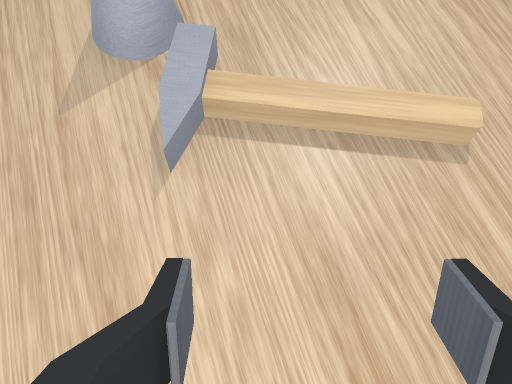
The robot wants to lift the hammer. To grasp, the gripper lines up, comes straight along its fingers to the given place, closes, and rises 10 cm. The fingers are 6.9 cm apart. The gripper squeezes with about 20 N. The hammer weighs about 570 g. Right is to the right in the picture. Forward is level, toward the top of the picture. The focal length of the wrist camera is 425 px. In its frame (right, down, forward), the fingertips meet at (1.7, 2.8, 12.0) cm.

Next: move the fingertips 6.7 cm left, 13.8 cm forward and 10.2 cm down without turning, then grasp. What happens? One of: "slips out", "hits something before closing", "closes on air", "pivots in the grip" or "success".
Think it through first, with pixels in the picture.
Open fingertips: (120, 115) and (228, 116)
Their height above the table: 2.5 cm
Way in: clear.
The fingers overlap it by 1.7 cm from their tips.
Width at the pads: 1.7 cm
Once gripped, the pads press on it about 20° from head-on.
Weight: about 570 g
Center of mass: (202, 86)
That's more twist than the pads can resist.
Answer: pivots in the grip

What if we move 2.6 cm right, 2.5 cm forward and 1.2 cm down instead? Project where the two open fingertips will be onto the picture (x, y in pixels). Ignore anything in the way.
(279, 225) and (483, 226)

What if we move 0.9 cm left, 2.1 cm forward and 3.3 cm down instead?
(182, 257) and (366, 257)
